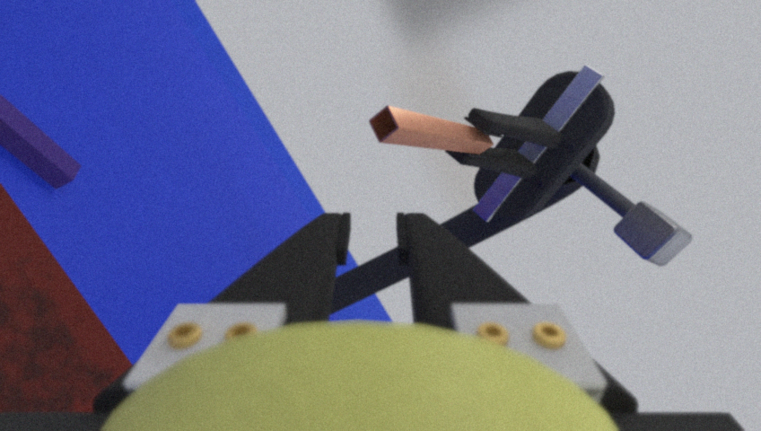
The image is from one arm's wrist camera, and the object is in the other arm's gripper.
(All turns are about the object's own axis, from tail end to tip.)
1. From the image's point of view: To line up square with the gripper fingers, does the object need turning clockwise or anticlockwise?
Anticlockwise

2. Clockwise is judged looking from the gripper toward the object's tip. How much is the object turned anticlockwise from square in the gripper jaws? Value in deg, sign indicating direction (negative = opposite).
+22

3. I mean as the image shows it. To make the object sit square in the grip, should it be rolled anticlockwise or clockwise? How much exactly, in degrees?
Anticlockwise, 22°
